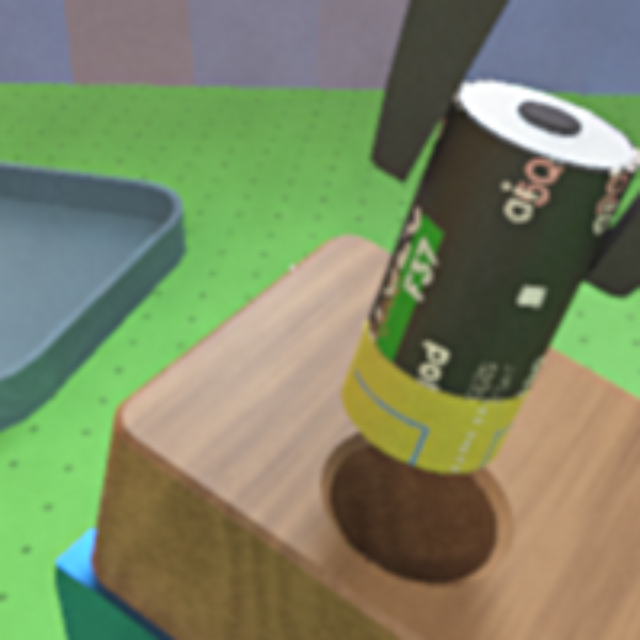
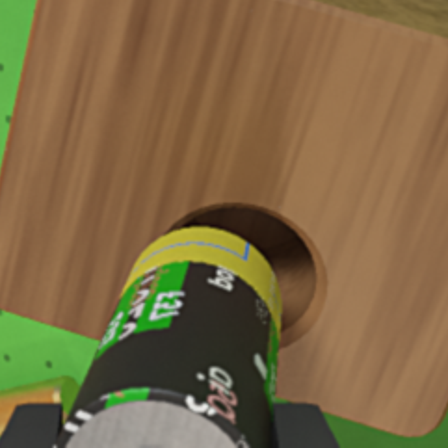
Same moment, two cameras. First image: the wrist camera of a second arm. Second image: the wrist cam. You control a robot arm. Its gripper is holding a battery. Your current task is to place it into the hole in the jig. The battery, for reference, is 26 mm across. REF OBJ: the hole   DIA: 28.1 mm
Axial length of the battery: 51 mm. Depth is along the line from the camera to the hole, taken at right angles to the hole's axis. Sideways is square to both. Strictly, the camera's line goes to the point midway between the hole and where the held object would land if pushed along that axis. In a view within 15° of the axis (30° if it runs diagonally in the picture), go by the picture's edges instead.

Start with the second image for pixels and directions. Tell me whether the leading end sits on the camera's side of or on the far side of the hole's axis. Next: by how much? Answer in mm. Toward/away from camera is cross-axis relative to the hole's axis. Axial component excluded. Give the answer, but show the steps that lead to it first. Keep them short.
The second image: leading end at (203, 300), hole at (238, 281)
The first image: leading end at (420, 416), hole at (417, 501)
Let g be the gap along the axis, d the offset away from the second image's camera, and s the offset to the right in the second image
s ≈ -5.4 mm
In the second image it looks 4.1 mm out along the axis: 0.56 g + 0.83 d + 0.02 s = 4.1
In the first image it looks 11.8 mm out along the axis: 0.69 g - 0.73 d - 0.02 s = 11.8
Solving: g = 13.0 mm, d = -3.7 mm
=> camera's side, 3.7 mm
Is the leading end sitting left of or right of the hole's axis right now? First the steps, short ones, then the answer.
Leading end at (203, 300), hole at (238, 281)
Gap along the axis ≈ 13.0 mm
Pushed straight in, it lands at (211, 257)
Its miss has a component of 30.0 px left
Scale that way ≈ 5.56 px/mm
Offset = 30.0 / 5.56 = 5.4 mm
=> left
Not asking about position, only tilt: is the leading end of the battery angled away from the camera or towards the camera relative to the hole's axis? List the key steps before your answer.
If it were straight, the battery would be seen about 36° from end-on
It's seen about 26° from end-on
Its rear end leans 36 - 26 = 10° towards the camera, so its leading end points away from the camera
=> away
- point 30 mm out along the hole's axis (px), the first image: (481, 368)
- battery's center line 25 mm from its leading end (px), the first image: (478, 282)
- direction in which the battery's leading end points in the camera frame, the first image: [-0.27, 0.81, 0.52]
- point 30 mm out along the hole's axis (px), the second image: (222, 395)
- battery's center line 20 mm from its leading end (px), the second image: (188, 362)
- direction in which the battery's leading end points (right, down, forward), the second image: [0.15, -0.14, 0.98]
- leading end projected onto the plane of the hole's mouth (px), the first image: (396, 470)
